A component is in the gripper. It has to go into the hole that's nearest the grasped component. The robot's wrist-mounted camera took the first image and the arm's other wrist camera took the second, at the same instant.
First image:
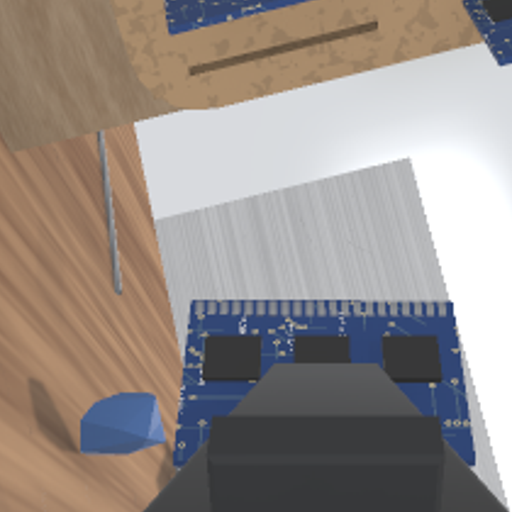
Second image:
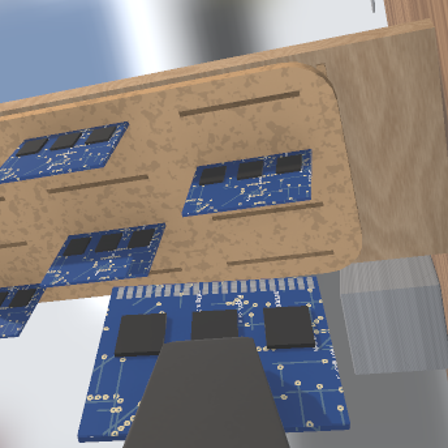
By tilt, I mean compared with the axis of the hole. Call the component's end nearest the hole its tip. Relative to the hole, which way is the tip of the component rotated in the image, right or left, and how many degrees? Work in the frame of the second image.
Left, 8 degrees
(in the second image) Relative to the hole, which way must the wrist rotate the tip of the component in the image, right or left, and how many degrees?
Right, 8 degrees
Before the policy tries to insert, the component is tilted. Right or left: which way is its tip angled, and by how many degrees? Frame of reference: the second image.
Left, 8 degrees
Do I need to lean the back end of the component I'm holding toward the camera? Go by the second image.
No.
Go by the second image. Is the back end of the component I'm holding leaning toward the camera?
Yes.
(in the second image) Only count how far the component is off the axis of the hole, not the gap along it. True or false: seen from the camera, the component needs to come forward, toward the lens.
False
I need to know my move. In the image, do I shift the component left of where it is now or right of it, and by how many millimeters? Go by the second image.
Left of it, 5 mm
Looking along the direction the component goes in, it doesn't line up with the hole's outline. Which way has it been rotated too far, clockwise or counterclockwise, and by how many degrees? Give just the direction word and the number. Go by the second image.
clockwise 11
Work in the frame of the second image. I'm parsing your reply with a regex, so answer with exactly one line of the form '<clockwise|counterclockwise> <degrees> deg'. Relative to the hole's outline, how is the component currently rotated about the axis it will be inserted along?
clockwise 11 deg
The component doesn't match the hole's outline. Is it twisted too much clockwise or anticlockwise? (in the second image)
clockwise
